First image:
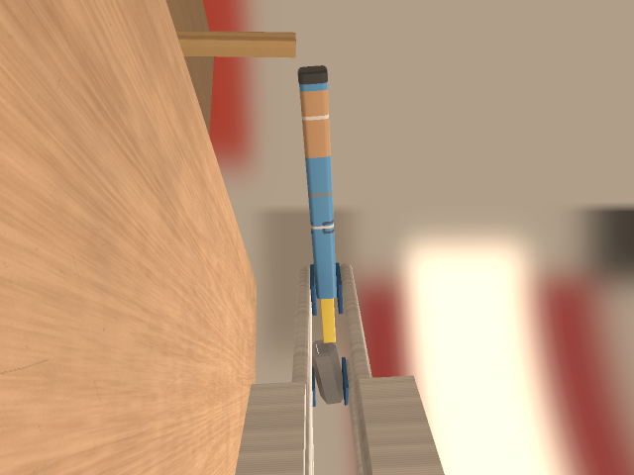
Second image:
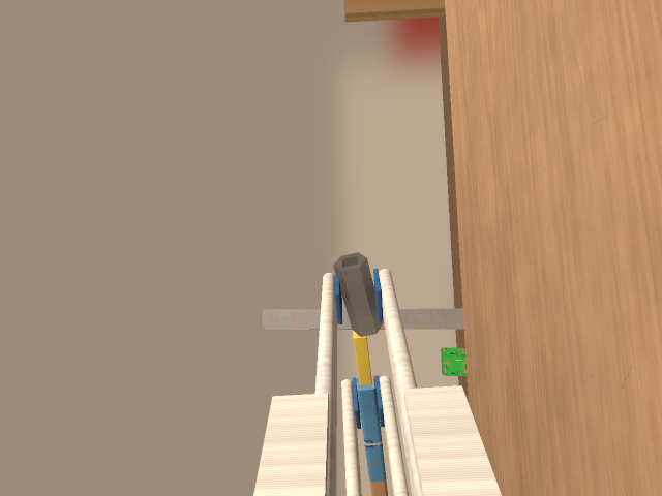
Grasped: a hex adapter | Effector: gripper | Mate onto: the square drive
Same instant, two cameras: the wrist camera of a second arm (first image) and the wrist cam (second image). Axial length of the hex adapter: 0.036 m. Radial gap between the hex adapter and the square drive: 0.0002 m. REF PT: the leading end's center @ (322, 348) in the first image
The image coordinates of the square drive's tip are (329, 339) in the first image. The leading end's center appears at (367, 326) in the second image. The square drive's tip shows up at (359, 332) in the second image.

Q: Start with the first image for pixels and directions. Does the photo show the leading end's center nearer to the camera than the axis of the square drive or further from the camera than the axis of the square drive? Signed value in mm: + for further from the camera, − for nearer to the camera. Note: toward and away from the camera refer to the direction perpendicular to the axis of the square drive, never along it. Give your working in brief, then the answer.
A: The first image: leading end at (322, 348), square drive at (329, 339)
The second image: leading end at (367, 326), square drive at (359, 332)
Let g be the gap along the axis, d the offset away from the first image's camera, and s the offset to the right in the first image
s ≈ -4.1 mm
In the first image it looks 4.4 mm out along the axis: 0.68 g - 0.73 d - 0.01 s = 4.4
In the second image it looks 1.9 mm out along the axis: 0.8 g + 0.6 d + 0.02 s = 1.9
Solving: g = 4.1 mm, d = -2.2 mm
Answer: -2.2
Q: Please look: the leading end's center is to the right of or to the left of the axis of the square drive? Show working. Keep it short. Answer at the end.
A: Leading end at (322, 348), square drive at (329, 339)
Gap along the axis ≈ 4.1 mm
Pushed straight on, it lands at (321, 342)
Its miss has a component of 8.0 px to the left
Scale that way ≈ 1.95 px/mm
Offset = 8.0 / 1.95 = 4.1 mm
Answer: Left
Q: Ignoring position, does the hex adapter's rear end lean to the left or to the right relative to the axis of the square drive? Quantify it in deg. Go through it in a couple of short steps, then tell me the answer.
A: Leading end at (322, 348)
30 mm back along its center line: (331, 386)
If it were straight, that would be at (324, 385)
The difference has a component of 6.5 px to the right
At about 1.81 px/mm, that's 6.5 / 1.81 = 3.6 mm
Its rear end leans asin(3.6 / 30) = 7° that way, so its leading end points to the left
Answer: Right, 7°
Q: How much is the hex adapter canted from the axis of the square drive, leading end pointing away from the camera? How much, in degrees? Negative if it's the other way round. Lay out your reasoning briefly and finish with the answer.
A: Leading end at (322, 348)
30 mm back along its center line: (331, 386)
If it were straight, that would be at (324, 385)
The difference has a component of 2.3 px nearer to the camera
At about 1.53 px/mm, that's 2.3 / 1.53 = 1.5 mm
Its rear end leans asin(1.5 / 30) = 3° that way, so its leading end points further from the camera
Answer: 3
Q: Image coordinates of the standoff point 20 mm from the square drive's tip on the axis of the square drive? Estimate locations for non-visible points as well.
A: (330, 364)
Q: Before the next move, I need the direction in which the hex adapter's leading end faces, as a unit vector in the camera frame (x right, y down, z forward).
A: [-0.19, -0.84, -0.51]
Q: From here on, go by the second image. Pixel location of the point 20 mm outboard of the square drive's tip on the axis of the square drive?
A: (355, 296)
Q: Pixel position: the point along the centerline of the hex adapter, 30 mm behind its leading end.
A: (353, 273)
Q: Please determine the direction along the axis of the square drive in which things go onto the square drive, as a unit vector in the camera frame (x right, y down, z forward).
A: [0.13, 0.89, 0.44]
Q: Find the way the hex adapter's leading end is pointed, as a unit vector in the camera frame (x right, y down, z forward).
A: [0.25, 0.84, 0.47]
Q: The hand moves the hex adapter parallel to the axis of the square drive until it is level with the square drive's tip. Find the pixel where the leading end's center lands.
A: (368, 333)
